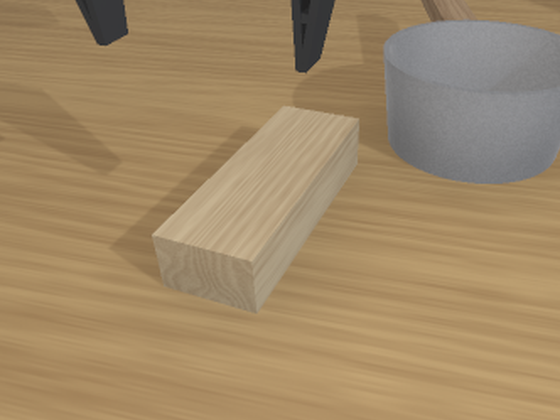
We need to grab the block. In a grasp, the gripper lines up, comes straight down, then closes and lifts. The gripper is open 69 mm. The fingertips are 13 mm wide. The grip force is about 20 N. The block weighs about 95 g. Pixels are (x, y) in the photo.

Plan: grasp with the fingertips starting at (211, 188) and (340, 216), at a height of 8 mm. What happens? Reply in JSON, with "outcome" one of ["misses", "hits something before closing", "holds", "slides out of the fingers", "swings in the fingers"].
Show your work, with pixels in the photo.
Way in: clear.
The fingers overlap it by 20 mm from their tips.
Width at the pads: 44 mm
Once gripped, the pads press on it head-on.
Weight: about 95 g
Center of mass: (272, 193), 1 mm horizontally from the middle of where it's gripped
The pads can hold that.
Answer: {"outcome": "holds"}
